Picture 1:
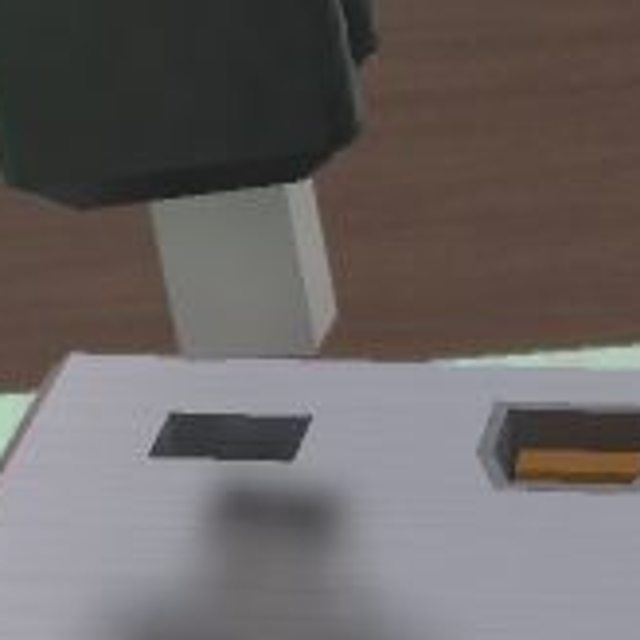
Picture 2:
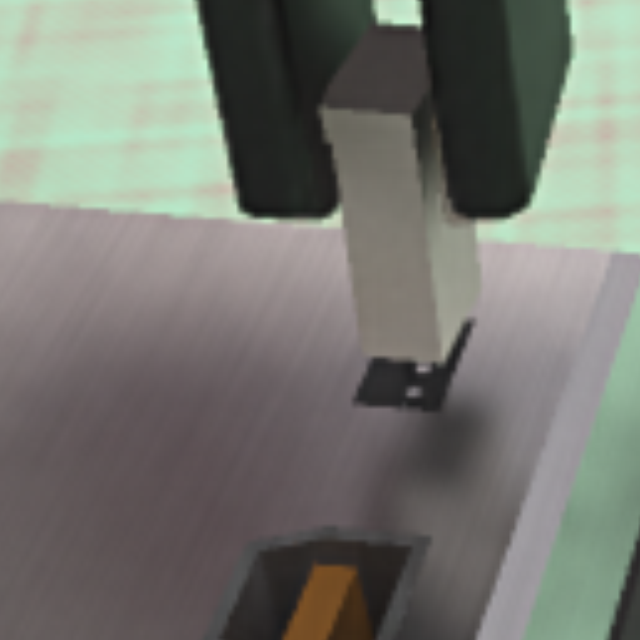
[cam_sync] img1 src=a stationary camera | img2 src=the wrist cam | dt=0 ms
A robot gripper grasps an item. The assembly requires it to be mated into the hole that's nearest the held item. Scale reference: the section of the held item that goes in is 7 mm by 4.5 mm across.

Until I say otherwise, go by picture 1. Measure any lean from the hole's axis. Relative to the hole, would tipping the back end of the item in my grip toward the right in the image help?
Yes

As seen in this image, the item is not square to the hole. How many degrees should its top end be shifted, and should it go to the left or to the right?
6 degrees, to the right

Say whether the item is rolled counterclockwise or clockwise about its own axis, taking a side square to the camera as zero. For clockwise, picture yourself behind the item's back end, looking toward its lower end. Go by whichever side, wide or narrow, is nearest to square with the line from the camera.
clockwise

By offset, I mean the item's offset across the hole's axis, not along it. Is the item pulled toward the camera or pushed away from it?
pushed

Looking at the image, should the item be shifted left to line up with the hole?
Yes

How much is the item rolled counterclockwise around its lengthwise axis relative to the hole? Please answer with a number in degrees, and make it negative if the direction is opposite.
-1

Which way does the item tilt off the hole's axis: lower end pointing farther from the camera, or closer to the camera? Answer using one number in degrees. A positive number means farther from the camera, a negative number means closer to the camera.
-2

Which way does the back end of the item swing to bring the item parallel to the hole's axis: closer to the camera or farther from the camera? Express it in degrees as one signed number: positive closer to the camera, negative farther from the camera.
2

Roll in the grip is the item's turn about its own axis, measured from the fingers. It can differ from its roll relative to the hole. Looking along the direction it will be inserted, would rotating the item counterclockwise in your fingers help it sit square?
Yes

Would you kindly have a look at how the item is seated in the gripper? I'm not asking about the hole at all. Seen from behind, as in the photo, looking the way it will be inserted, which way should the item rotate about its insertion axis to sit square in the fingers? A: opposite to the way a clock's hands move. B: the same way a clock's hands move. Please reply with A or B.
A
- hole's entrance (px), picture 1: (230, 436)
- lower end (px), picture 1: (261, 341)
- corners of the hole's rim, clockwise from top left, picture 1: (169, 412), (313, 416), (293, 461), (146, 457)
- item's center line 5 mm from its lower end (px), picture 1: (242, 250)
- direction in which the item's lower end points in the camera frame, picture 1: [0.14, 0.86, 0.49]
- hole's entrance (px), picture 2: (414, 361)
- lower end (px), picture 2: (424, 324)
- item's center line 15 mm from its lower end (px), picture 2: (394, 92)
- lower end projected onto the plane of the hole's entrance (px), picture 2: (435, 383)
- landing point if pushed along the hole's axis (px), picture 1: (268, 422)
